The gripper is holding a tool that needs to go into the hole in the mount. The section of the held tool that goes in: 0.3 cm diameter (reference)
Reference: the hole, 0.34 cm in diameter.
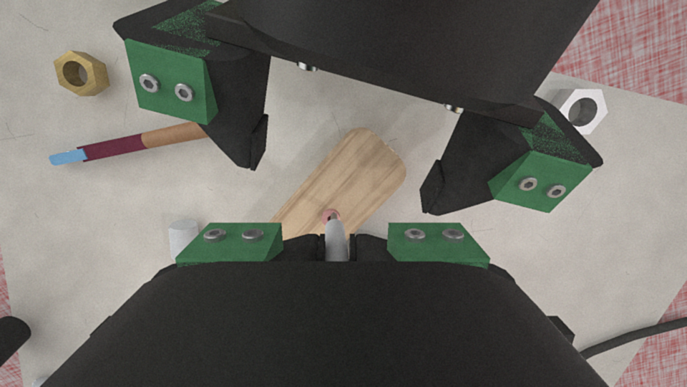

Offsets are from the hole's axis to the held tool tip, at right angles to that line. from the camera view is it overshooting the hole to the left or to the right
to the right

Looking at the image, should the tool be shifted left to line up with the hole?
Yes

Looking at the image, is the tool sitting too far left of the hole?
No

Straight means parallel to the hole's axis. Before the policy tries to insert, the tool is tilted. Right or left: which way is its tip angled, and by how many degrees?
Left, 3 degrees

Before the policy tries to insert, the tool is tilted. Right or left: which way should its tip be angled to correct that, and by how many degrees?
Right, 3 degrees

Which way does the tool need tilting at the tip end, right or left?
Right

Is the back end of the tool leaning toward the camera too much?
Yes

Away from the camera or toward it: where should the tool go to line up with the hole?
Away from it

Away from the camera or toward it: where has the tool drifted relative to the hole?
Toward it

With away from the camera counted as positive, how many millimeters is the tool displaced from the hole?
-4 mm
